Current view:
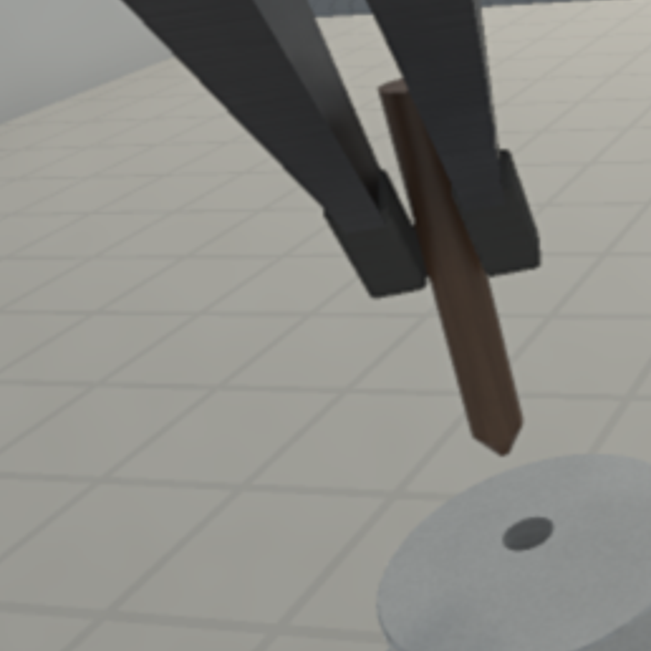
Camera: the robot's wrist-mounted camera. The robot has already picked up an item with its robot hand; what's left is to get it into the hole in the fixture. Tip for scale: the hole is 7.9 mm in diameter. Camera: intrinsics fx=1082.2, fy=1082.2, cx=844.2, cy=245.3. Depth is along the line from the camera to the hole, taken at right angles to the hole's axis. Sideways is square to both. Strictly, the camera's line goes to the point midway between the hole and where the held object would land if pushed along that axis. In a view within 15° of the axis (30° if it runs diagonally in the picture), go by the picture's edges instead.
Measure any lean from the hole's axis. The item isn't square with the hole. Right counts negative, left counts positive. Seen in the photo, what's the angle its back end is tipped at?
-1.5°
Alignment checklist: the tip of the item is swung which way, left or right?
left
